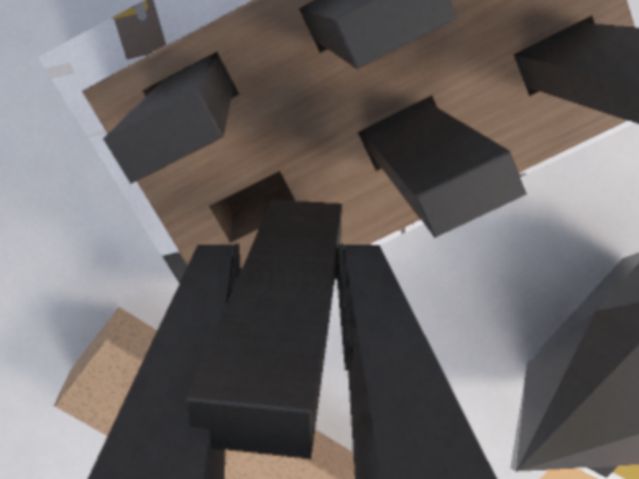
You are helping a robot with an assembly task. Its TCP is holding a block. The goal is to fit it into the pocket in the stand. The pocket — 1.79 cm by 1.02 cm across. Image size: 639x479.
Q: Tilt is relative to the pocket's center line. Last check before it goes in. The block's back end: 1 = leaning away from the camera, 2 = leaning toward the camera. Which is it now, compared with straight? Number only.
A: 1

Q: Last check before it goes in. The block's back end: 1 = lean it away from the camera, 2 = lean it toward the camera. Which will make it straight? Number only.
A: 2

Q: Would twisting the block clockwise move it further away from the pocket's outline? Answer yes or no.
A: Yes

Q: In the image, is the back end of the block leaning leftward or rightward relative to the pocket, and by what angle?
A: Leftward, 12°

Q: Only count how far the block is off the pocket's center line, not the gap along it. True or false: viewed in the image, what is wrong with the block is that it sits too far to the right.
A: True

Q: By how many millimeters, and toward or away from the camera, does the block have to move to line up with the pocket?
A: 2.2 mm toward the camera.

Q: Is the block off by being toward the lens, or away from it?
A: Away from the lens, 2.2 mm.
